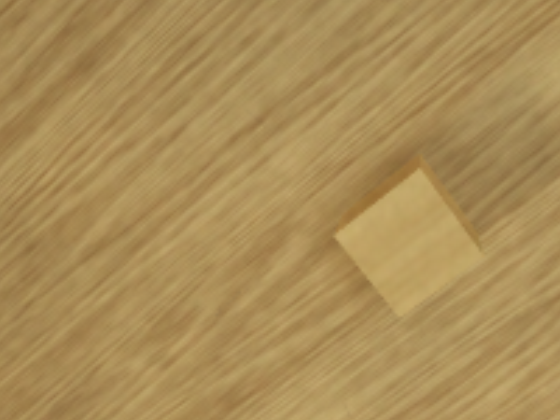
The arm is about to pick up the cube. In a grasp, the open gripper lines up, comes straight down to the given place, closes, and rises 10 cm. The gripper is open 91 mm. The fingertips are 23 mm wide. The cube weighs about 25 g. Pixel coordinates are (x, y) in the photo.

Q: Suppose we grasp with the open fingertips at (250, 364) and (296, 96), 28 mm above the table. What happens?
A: The fingers miss it, and close on air.
